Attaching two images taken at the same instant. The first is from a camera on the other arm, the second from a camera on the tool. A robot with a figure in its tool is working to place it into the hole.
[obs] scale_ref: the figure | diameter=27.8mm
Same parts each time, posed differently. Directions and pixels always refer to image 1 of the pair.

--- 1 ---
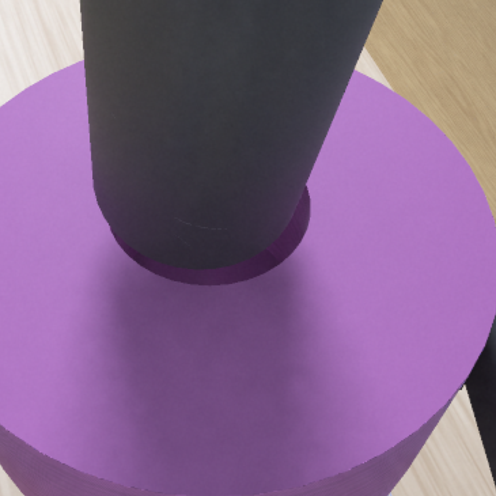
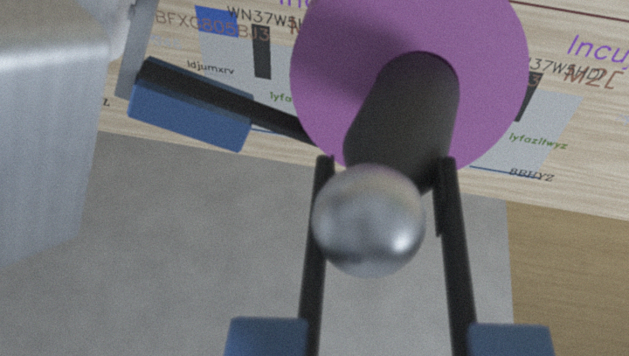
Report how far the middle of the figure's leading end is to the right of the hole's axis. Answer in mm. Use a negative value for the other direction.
-2

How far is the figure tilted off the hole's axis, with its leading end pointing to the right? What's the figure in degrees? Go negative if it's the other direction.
-4.4

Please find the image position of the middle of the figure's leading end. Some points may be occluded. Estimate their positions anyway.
(196, 176)

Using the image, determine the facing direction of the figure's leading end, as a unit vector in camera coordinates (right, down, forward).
[-0.03, 0.35, 0.94]

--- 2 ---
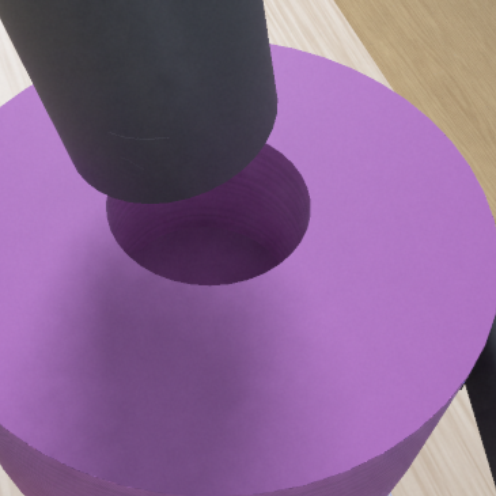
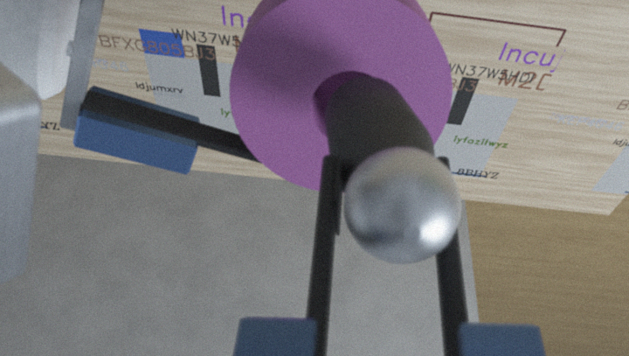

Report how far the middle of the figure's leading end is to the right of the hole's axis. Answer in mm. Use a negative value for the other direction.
-5

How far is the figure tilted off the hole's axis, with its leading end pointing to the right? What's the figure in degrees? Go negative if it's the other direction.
+11.9

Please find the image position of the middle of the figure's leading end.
(170, 119)

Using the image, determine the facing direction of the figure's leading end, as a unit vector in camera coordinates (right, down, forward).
[0.25, 0.47, 0.85]

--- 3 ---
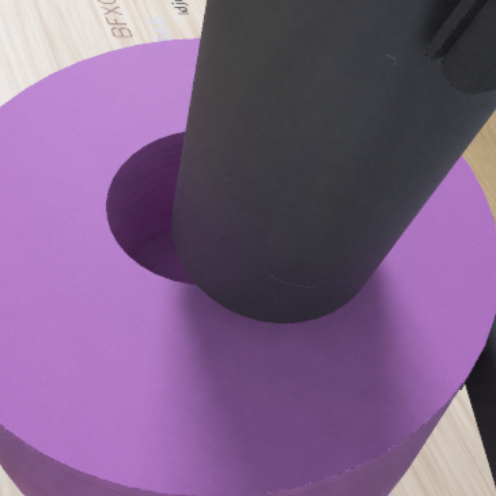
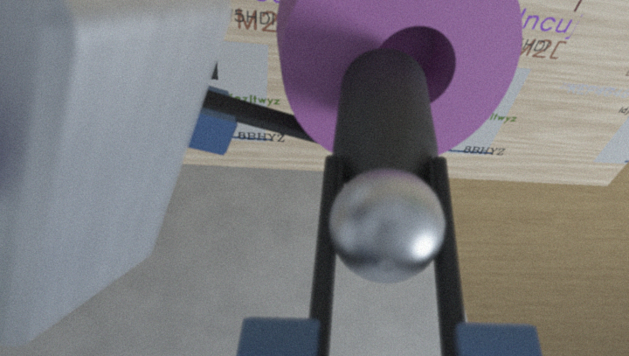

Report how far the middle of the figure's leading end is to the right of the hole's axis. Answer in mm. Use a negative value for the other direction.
+9

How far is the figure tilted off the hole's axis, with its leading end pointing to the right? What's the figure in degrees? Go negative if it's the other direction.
-6.5

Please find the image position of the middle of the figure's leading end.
(274, 228)

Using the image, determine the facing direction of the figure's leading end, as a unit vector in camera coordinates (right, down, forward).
[-0.05, 0.37, 0.93]
